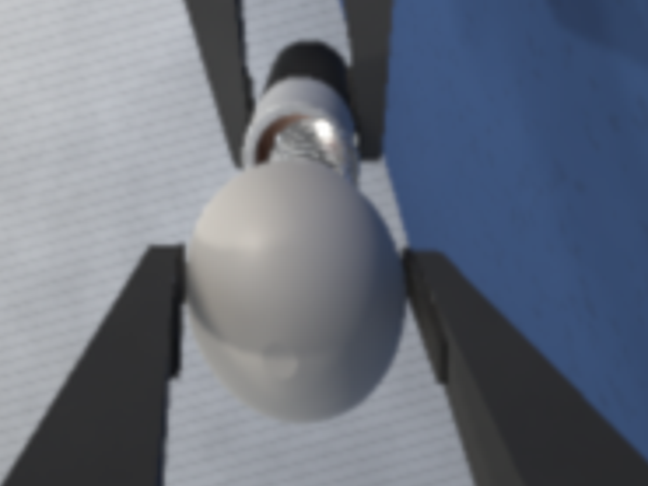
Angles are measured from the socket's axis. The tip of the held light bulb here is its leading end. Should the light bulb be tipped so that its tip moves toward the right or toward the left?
Its tip should move toward the left.
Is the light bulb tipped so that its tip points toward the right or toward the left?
Its tip points toward the right.
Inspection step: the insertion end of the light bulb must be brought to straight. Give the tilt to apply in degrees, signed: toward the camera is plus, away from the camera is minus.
-7°
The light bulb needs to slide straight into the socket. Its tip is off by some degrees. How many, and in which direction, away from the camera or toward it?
7 degrees, toward the camera.
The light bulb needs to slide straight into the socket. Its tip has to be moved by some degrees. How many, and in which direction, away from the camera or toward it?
7 degrees, away from the camera.
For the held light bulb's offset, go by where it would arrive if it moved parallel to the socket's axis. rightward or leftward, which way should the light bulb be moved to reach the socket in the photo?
leftward
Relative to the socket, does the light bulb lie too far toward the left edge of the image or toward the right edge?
It lies too far toward the right edge.
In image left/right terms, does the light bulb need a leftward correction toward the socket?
Yes
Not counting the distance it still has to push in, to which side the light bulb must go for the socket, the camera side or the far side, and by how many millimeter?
To the far side, 3 mm.
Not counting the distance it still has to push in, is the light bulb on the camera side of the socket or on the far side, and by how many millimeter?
On the camera side, 3 mm.
